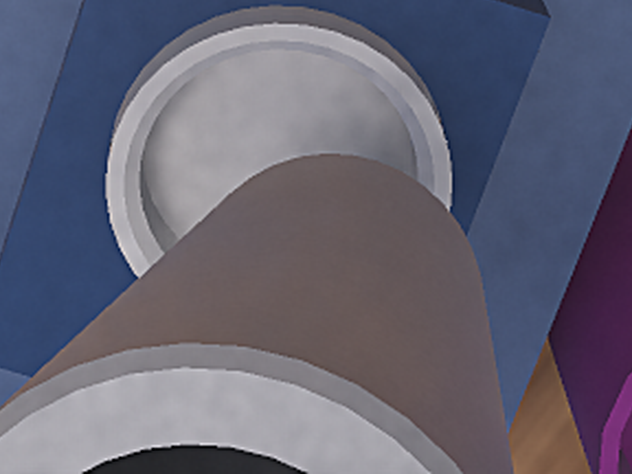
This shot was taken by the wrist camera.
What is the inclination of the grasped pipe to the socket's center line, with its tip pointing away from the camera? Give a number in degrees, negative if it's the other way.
20
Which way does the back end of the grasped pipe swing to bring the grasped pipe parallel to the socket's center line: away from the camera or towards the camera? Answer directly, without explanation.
Away
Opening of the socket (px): [279, 187]
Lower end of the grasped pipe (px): [332, 306]
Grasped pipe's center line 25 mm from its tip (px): [320, 343]
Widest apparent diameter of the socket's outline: 281 px
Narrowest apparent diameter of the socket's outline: 258 px
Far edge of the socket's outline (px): [290, 314]
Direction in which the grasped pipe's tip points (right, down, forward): [0.11, 0.10, 0.99]
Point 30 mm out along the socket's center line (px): [285, 292]
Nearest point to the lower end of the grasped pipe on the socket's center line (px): [286, 305]
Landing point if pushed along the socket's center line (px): [319, 187]
